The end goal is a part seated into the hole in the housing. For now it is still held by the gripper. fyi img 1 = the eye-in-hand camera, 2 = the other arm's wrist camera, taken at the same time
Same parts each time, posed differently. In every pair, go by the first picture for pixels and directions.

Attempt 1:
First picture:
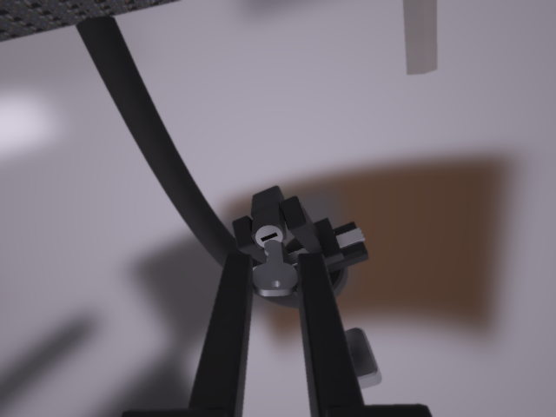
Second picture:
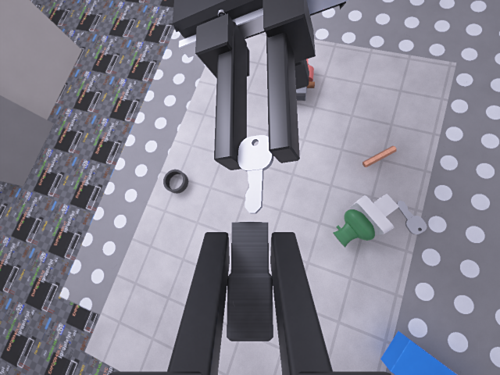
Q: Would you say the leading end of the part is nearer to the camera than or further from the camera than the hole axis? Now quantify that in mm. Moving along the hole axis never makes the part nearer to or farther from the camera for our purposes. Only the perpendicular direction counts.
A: 0 mm

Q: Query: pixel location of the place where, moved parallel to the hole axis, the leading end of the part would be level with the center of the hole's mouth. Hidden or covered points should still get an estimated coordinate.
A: (271, 236)

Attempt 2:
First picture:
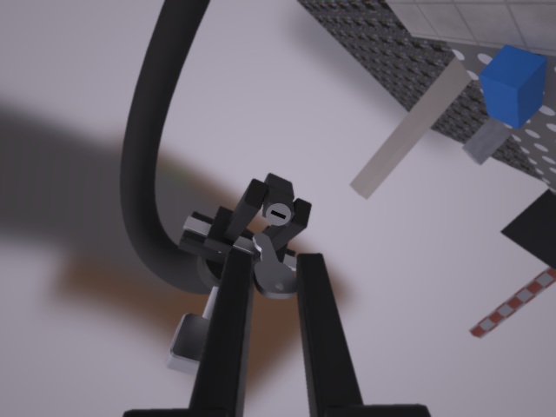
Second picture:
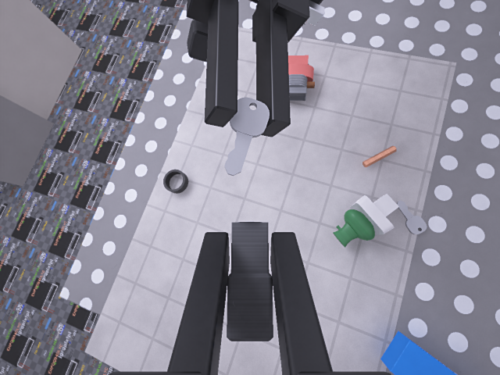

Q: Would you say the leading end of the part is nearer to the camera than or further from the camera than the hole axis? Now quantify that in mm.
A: 0 mm

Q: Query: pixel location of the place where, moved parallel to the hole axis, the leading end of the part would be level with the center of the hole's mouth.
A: (260, 214)
